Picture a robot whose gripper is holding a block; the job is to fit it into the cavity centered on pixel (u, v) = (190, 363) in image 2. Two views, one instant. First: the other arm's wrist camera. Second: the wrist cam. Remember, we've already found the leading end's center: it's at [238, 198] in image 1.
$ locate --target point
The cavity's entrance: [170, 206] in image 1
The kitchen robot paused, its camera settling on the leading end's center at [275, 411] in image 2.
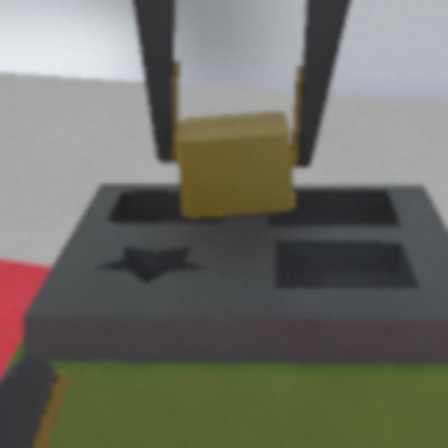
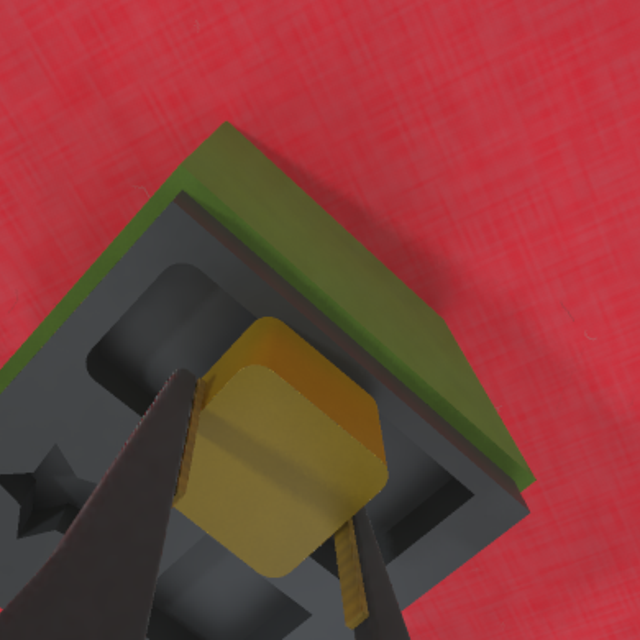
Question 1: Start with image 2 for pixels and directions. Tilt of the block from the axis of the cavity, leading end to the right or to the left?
right
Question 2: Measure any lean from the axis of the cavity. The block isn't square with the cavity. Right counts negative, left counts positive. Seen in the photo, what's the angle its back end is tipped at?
4°
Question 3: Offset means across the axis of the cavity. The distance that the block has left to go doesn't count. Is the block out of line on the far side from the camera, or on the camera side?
On the far side from the camera, 8.1 mm.
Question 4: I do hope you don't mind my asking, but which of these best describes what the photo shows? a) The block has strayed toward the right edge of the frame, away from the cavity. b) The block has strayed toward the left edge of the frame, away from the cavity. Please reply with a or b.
a
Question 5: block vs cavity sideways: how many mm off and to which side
22.5 mm, right
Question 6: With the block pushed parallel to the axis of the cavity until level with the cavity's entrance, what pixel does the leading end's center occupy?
[275, 408]
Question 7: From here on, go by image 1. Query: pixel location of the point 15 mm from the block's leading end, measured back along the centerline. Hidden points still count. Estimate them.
[235, 156]
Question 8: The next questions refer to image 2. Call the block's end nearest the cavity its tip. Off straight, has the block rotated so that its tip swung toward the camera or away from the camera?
Away from the camera
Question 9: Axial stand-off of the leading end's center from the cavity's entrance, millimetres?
1.5 mm
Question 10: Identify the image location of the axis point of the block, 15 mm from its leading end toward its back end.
[269, 446]
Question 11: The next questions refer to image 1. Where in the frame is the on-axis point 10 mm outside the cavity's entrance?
[170, 178]
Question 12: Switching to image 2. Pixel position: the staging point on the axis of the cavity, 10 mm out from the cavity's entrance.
[183, 384]
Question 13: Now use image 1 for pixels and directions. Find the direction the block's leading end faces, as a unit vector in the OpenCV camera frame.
[0.07, 0.95, 0.30]
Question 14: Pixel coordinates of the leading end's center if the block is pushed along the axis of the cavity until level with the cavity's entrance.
[238, 202]
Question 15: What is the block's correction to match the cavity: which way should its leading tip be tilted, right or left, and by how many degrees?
Left, 4 degrees
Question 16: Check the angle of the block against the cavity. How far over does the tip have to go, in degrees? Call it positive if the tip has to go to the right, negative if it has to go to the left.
-4°
